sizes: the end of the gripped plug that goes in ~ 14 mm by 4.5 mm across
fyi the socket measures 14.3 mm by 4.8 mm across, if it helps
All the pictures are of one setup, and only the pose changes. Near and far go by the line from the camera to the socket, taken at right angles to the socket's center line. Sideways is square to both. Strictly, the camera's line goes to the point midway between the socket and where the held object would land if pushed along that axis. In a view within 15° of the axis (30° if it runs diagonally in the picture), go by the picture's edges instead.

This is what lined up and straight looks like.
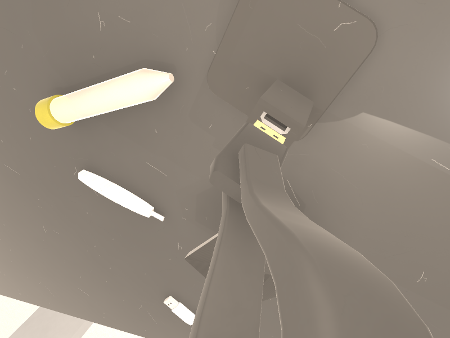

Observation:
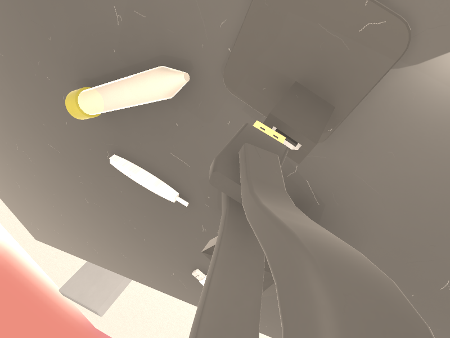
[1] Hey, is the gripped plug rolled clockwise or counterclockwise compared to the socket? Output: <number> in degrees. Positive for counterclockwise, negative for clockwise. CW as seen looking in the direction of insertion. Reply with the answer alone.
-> 2

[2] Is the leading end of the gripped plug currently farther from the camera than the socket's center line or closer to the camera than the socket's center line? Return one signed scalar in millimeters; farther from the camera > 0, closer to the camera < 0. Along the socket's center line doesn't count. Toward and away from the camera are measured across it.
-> -0.6
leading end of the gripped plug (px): (268, 132)
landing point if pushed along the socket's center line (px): (271, 129)
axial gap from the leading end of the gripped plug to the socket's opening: 3.3 mm

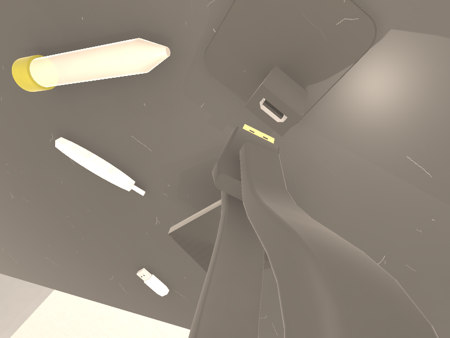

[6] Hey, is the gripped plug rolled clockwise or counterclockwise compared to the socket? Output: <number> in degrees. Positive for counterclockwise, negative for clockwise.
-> 12

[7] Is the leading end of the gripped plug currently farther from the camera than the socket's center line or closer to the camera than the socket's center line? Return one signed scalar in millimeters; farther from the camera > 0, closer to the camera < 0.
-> 5.6
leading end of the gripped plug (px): (257, 135)
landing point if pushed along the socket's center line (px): (265, 120)
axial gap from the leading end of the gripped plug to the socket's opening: 16.7 mm

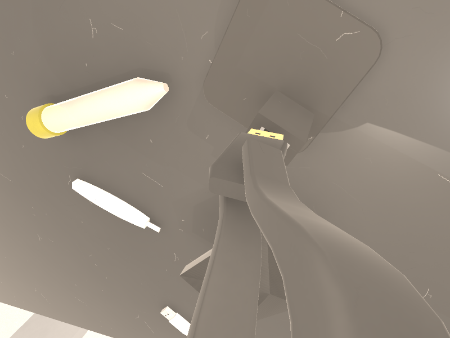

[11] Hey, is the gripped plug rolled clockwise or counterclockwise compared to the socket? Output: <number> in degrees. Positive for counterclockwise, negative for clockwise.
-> 24

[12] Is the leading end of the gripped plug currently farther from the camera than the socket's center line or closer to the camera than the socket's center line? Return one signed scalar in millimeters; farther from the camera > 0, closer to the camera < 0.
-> -0.2
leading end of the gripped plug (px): (266, 136)
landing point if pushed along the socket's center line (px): (266, 136)
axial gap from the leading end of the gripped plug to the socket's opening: 0.3 mm
